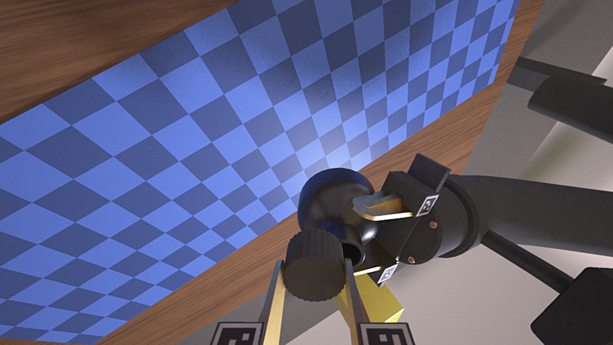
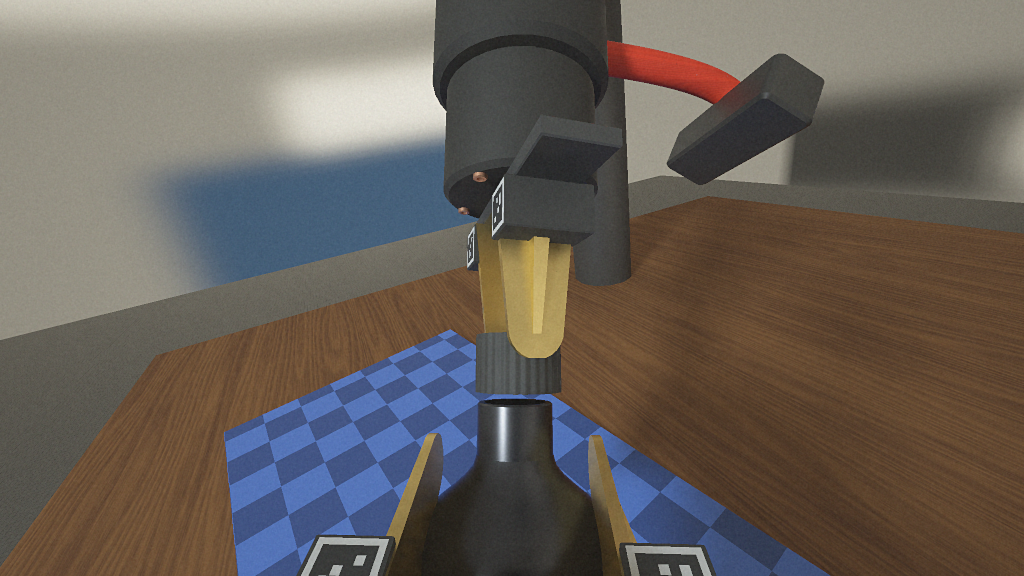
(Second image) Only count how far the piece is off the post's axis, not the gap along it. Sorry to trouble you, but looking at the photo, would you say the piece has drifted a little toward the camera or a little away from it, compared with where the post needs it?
away
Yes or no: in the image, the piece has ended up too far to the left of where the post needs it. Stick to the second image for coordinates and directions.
No
